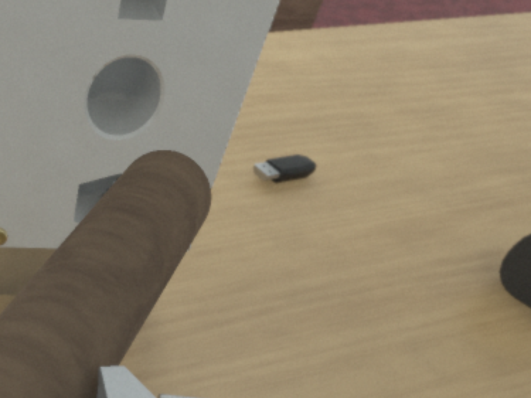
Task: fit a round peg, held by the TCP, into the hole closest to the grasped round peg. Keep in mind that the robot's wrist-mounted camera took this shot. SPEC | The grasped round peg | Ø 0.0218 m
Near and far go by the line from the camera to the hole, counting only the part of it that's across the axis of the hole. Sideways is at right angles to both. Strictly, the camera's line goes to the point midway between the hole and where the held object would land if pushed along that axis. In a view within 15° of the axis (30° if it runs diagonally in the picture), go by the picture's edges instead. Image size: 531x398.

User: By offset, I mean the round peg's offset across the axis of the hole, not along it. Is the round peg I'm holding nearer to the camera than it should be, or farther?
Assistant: It's nearer than it should be.

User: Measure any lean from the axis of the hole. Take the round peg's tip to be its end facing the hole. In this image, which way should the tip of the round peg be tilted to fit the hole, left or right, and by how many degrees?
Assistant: Left, 25 degrees

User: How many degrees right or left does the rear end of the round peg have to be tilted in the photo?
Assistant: 25° right.

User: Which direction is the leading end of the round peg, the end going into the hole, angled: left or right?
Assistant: right

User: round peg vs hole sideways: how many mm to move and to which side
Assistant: 2.1 mm, left

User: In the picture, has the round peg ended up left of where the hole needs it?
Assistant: No

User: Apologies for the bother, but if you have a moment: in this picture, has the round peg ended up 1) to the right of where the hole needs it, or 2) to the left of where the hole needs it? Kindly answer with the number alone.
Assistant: 1

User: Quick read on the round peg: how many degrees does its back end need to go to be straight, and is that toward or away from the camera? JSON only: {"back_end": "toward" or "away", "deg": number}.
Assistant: {"back_end": "away", "deg": 18}

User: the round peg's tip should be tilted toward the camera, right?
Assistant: yes

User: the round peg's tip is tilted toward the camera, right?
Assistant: no
